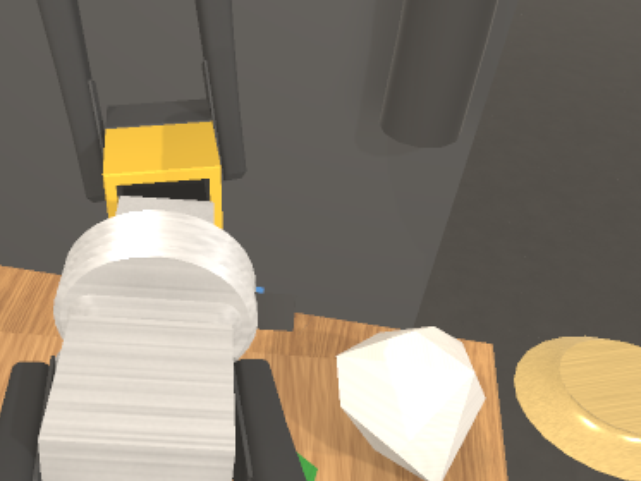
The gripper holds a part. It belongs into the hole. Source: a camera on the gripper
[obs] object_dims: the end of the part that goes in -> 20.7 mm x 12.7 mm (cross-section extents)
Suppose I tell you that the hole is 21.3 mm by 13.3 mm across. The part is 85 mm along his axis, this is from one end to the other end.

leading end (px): (166,223)
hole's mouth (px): (164,208)
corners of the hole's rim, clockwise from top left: (115,185), (209,178), (211,230), (122,236)
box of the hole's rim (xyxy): [115, 178, 211, 236]
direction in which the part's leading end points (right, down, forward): [0.02, -0.62, 0.78]
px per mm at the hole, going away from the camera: 3.9
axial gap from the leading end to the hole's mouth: 7.1 mm
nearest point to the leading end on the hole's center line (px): (165,223)
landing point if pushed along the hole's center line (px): (165,208)
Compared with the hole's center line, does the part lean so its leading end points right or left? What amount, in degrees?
5° right
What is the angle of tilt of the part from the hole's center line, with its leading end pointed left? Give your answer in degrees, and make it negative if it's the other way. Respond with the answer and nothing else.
-5
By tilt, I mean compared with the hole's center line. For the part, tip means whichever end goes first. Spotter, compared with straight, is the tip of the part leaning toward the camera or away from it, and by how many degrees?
Away from the camera, 2°
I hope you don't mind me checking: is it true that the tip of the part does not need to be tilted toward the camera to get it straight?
No
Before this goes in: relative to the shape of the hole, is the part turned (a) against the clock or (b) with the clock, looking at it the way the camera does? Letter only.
b
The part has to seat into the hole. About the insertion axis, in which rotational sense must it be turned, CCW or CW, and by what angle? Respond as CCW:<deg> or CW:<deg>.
CCW:6
